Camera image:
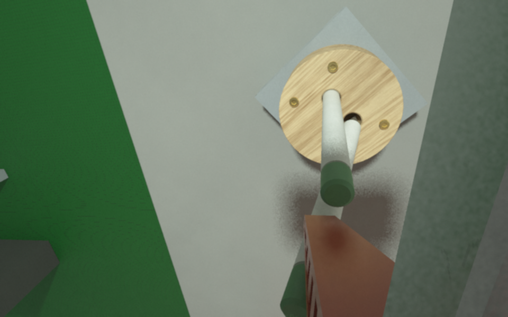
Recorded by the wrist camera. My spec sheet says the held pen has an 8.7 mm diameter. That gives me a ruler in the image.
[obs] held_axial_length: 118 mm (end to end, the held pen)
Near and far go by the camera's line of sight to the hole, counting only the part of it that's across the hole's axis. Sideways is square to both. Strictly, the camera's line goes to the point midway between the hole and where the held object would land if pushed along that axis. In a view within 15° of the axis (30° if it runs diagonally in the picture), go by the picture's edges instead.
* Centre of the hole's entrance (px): (352, 121)
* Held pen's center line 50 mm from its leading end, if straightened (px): (365, 158)
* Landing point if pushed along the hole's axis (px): (354, 115)
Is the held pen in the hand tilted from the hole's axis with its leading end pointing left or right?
Right
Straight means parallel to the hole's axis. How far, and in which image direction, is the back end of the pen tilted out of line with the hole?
11° to the left
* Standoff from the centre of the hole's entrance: 1.6 mm
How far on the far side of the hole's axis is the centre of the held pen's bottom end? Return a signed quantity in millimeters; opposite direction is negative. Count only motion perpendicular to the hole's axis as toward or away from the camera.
-2.9
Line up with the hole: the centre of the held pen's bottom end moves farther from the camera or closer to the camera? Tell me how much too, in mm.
Farther, 2.9 mm
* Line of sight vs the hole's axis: 20°
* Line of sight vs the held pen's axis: 22°
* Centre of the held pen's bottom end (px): (354, 116)
